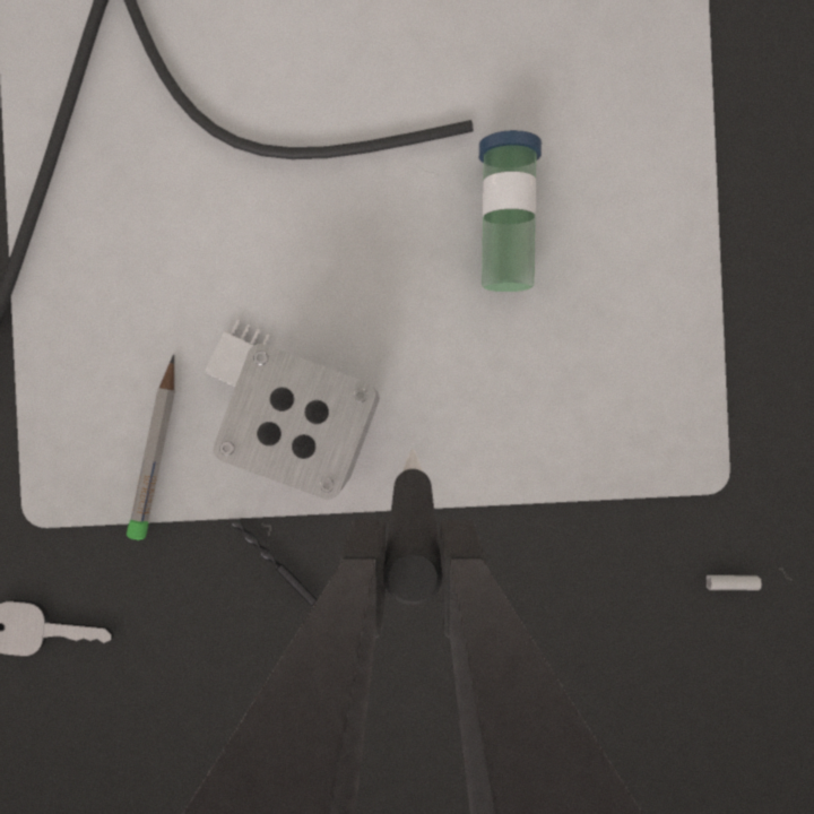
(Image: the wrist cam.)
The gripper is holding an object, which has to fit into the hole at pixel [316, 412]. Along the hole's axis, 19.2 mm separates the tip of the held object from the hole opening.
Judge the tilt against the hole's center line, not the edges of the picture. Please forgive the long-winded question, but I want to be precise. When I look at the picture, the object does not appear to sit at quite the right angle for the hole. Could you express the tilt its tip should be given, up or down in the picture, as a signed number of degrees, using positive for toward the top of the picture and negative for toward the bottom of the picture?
-7.2°
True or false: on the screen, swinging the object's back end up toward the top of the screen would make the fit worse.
False
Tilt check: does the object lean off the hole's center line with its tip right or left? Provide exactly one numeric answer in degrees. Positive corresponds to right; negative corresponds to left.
1.2
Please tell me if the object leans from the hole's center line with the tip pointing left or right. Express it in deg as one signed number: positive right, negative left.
1.2
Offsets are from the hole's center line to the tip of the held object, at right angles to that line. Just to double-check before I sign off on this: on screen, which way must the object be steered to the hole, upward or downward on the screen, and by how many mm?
Upward, 14.0 mm
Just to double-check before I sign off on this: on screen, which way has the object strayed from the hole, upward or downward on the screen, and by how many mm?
Downward, 14.0 mm
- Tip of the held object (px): (412, 451)
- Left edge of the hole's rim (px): (304, 412)
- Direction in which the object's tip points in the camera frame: [0.00, -0.13, 0.99]
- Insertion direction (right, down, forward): [-0.02, 0.00, 1.00]
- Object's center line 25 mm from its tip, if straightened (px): (414, 456)
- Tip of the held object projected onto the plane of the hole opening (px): (411, 448)
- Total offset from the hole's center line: 39.1 mm
